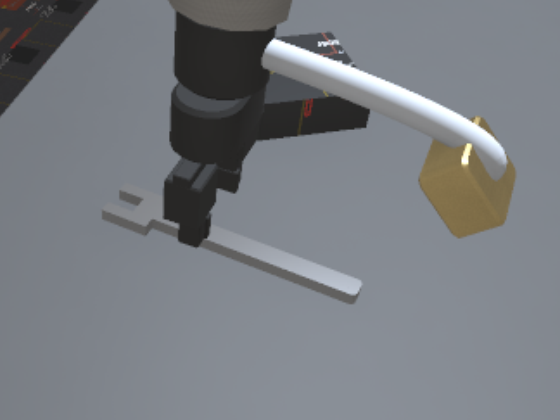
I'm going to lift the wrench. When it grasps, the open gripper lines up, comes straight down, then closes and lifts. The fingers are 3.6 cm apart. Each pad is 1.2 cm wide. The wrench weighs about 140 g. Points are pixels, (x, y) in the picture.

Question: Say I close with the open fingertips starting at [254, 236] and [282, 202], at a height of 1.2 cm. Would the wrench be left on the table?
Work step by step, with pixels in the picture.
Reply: Way in: clear.
Between the pads: nothing. They close 0.4 cm short of it.
Answer: Yes.
